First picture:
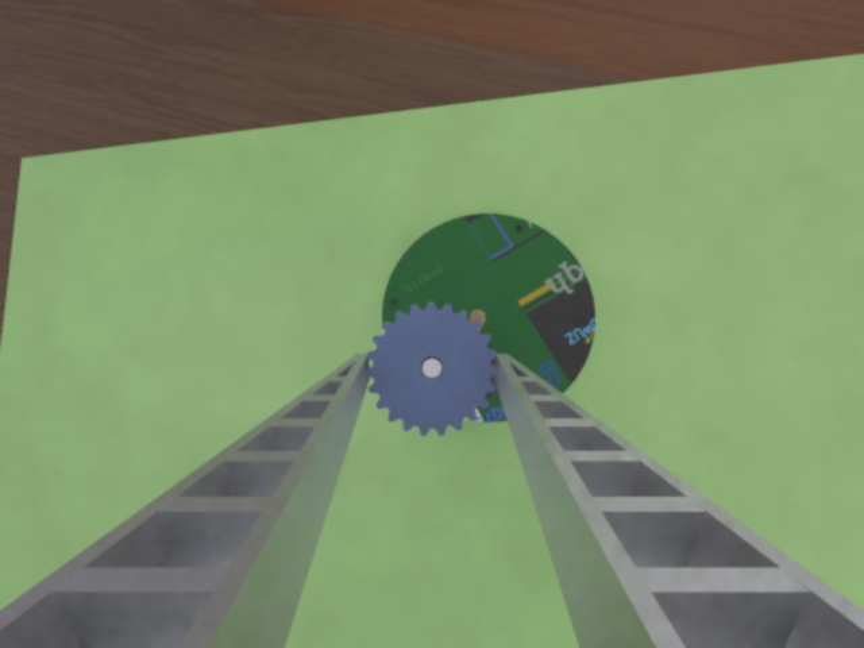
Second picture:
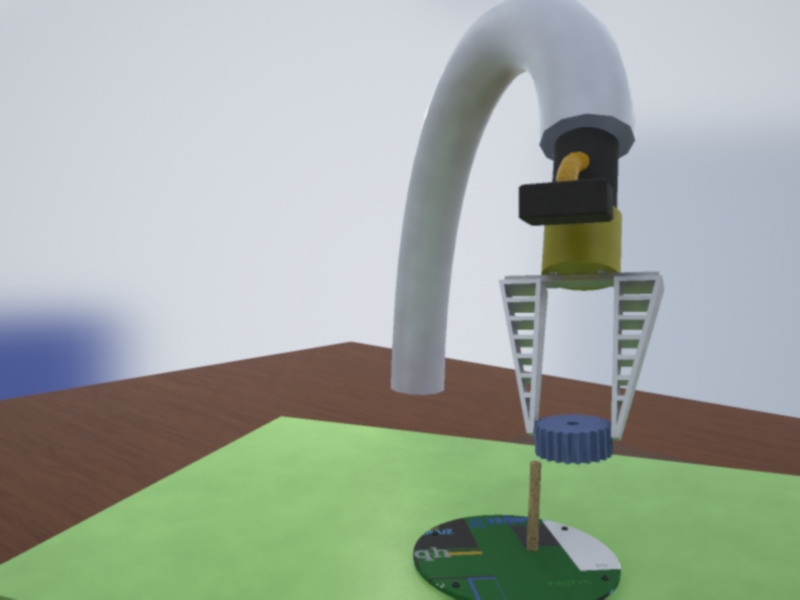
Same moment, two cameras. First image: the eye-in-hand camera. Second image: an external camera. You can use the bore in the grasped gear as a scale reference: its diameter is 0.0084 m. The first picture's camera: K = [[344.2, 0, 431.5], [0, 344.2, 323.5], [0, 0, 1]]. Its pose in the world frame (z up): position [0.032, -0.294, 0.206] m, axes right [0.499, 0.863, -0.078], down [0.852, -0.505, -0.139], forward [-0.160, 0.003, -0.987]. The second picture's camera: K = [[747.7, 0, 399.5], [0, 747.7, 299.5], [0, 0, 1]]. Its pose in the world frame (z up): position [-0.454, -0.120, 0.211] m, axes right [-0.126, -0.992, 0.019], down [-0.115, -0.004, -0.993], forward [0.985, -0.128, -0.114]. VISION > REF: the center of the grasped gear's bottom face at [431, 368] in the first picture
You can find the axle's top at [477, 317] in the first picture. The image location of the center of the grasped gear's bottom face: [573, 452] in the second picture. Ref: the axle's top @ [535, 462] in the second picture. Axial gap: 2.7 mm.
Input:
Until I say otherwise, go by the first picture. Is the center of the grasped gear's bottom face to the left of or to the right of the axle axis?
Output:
Left
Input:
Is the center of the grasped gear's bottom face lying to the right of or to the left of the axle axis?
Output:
Left
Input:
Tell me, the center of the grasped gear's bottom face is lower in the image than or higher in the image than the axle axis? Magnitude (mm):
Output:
Lower, 23.1 mm
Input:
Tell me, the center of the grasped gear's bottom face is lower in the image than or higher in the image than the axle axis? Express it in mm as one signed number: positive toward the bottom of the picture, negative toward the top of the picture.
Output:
23.1
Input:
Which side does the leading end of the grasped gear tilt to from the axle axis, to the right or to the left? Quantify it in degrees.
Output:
Left, 4 deg
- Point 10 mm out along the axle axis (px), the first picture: [478, 313]
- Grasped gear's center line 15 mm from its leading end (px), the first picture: [431, 367]
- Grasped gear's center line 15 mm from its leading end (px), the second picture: [572, 431]
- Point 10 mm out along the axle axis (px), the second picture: [536, 447]
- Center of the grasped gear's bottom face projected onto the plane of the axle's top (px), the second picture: [573, 456]
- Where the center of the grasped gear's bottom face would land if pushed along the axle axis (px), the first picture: [432, 368]
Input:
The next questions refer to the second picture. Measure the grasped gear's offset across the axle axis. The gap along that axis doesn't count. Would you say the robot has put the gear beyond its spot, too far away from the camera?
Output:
Yes
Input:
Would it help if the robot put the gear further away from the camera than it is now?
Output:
No
